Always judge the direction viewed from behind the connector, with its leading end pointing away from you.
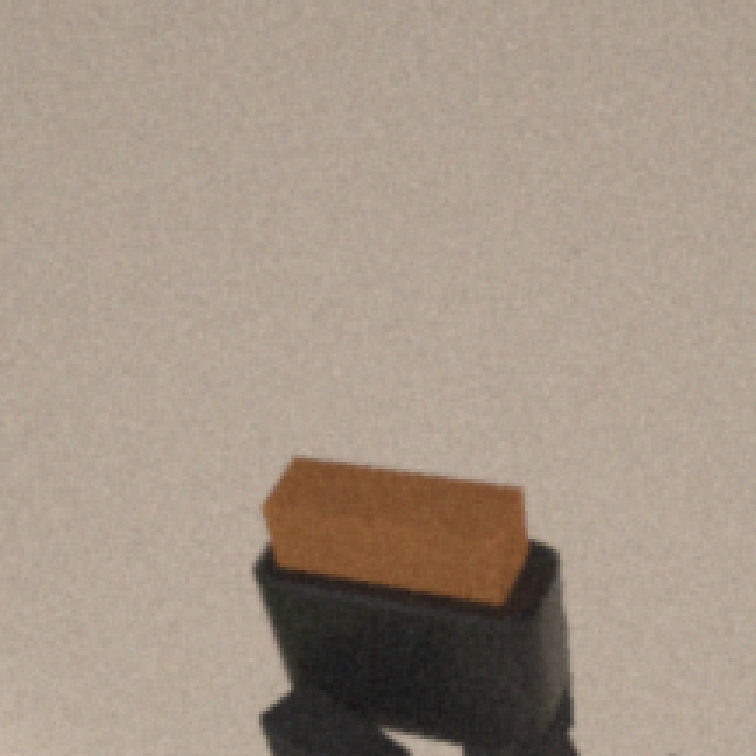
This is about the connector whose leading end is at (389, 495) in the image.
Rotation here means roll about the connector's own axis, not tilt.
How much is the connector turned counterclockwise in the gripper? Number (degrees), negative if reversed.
-23
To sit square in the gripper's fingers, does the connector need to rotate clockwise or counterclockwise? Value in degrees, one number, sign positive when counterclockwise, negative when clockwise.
23
